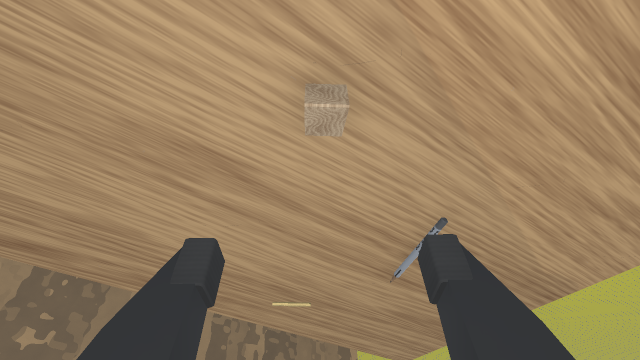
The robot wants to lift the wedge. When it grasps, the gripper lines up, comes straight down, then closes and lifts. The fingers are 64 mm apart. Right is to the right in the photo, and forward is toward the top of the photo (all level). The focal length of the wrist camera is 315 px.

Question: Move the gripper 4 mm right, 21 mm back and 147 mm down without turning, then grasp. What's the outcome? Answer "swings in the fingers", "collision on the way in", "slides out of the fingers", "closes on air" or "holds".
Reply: holds

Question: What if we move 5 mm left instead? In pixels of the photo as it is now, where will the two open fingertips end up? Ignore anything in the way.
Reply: (206, 250) and (405, 247)

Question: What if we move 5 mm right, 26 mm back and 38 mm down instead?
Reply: (261, 215) and (398, 213)

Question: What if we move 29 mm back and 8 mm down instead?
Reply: (241, 275) and (399, 273)

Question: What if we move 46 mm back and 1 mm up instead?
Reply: (244, 317) and (397, 314)
